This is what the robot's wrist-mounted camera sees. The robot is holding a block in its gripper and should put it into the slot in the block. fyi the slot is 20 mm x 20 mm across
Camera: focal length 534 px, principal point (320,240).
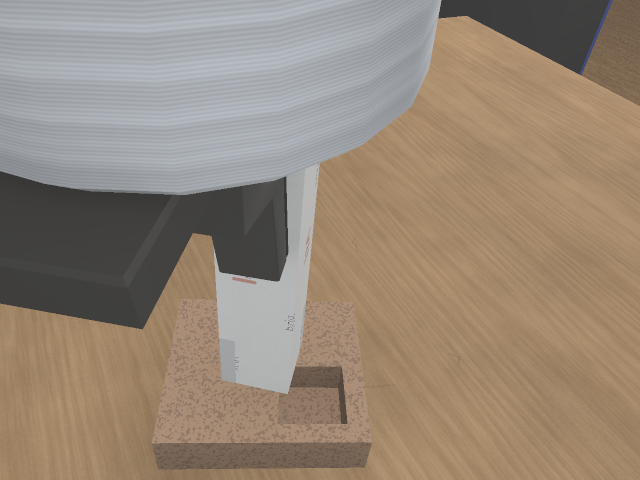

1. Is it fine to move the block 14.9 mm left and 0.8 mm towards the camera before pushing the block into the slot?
No. That move goes the wrong way. Turn the block 14° counterclockwise, as seen from its rear end. Move the block 14.9 mm right and 0.8 mm towards the camera. Then push it straight in.

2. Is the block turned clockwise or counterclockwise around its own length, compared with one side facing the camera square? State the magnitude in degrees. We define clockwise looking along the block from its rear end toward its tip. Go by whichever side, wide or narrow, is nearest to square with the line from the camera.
clockwise, 14°
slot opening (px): (311,393)
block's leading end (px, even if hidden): (263,361)
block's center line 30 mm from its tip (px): (265,288)
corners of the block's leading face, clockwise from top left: (243,331), (299,343), (286,393), (224,379)
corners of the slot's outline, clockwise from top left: (279,366), (341,366), (347,423), (278,424)
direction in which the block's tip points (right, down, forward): [-0.08, 0.76, 0.65]
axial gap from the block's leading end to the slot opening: 13.5 mm
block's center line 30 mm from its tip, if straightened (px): (265,287)
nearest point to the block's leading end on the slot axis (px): (315,366)
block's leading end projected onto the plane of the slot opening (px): (262,388)
